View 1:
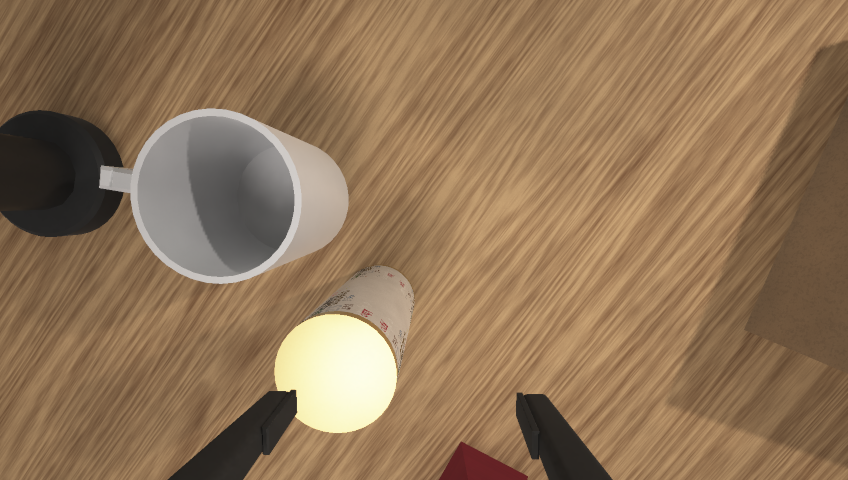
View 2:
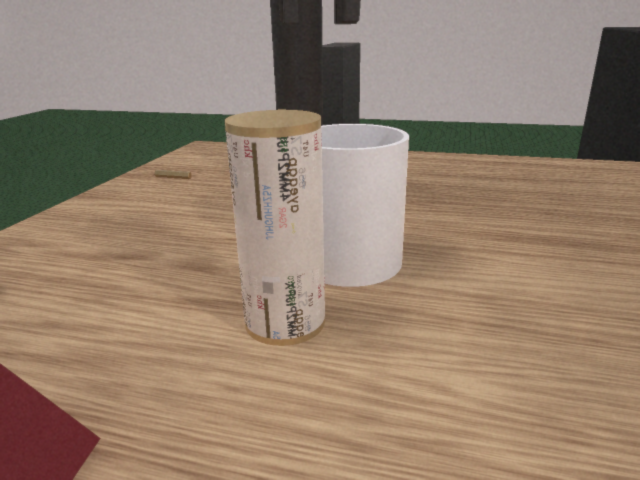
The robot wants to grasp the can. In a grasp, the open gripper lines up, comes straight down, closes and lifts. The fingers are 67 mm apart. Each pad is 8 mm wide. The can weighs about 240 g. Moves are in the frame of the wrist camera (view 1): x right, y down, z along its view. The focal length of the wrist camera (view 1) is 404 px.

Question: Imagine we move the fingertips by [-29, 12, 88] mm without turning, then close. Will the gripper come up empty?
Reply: No

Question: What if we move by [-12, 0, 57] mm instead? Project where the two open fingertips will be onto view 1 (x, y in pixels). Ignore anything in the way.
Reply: [309, 350] and [458, 351]

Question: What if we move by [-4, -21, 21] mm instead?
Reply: [305, 320] and [492, 321]

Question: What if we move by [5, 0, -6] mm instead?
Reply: [307, 409] and [538, 412]

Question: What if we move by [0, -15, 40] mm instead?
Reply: [327, 324] and [492, 325]
